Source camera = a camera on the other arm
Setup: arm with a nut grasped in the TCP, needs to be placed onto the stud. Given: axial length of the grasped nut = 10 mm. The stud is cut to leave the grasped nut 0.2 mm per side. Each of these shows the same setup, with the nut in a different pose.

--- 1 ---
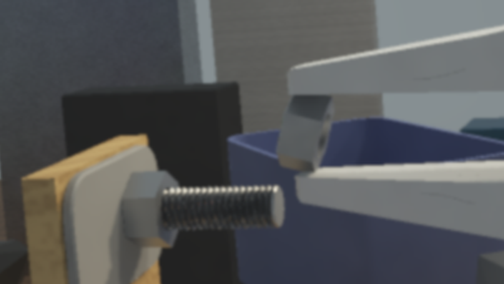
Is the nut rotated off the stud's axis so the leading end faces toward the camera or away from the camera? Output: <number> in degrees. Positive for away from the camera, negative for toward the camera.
-4

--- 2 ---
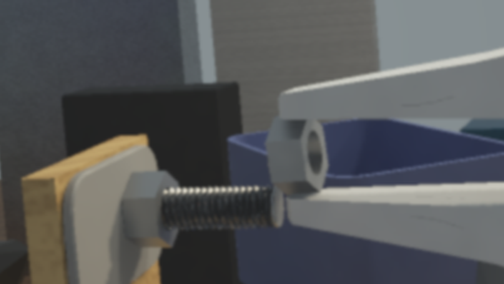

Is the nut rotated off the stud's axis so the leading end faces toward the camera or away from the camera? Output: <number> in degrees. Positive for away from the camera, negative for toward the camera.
6

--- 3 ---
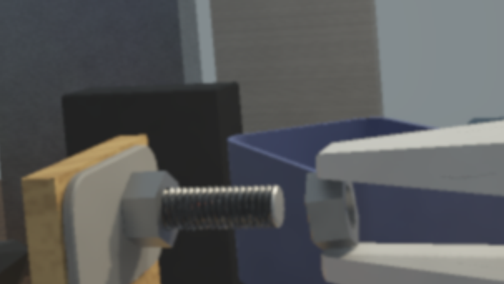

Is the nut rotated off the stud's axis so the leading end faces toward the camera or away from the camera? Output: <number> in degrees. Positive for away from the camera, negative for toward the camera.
-1

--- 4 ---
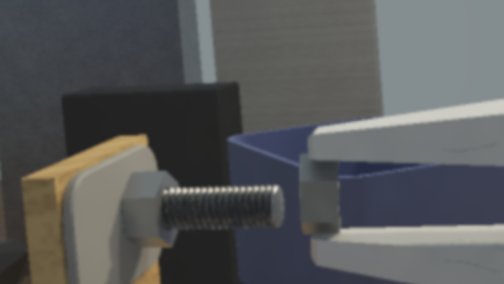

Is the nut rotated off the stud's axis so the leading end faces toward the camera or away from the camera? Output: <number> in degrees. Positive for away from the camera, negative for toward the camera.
-11

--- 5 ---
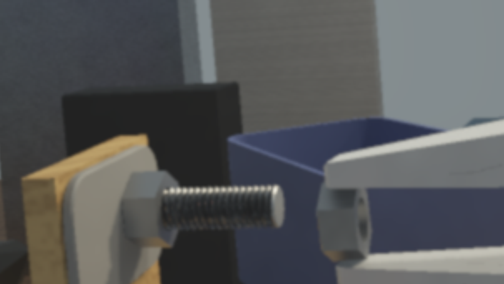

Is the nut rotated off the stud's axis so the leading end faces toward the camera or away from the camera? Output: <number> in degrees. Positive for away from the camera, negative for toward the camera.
2
